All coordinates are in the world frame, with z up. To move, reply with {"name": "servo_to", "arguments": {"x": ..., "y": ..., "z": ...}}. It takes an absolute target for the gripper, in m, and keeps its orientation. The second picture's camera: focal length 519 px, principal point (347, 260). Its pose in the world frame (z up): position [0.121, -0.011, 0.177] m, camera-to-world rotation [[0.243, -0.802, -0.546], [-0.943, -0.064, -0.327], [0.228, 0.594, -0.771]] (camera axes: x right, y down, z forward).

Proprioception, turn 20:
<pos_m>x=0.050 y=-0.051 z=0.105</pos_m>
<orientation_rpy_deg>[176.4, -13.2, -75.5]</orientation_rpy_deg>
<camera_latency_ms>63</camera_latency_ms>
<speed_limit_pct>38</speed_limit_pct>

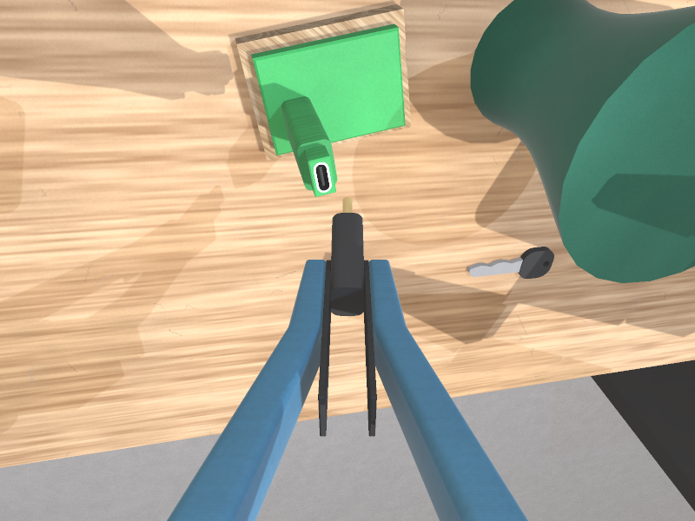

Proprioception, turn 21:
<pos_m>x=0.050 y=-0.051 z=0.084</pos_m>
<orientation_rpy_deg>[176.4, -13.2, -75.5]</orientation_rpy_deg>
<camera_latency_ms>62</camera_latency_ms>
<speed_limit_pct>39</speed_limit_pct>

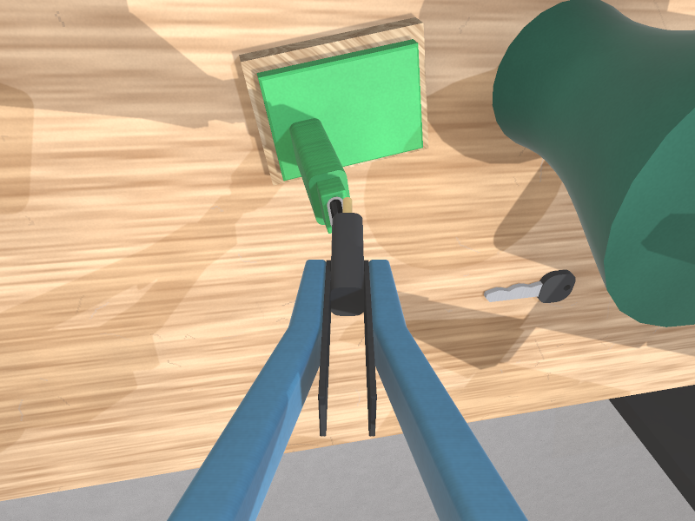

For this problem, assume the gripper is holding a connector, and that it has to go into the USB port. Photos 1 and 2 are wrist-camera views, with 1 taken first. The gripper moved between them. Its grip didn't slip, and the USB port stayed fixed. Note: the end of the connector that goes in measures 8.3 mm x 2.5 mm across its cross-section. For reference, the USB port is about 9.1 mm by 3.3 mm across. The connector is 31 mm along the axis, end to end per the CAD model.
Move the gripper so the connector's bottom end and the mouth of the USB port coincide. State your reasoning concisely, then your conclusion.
Now at x=0.050 y=-0.051 z=0.084
Move by x=-0.004 y=0.001 z=-0.004
x: 0.050 - 0.004 = 0.046
y: -0.051 + 0.001 = -0.050
z: 0.084 - 0.004 = 0.080
Final answer: {"name": "servo_to", "arguments": {"x": 0.046, "y": -0.050, "z": 0.080}}

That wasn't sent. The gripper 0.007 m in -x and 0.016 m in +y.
{"name": "servo_to", "arguments": {"x": 0.043, "y": -0.035, "z": 0.084}}
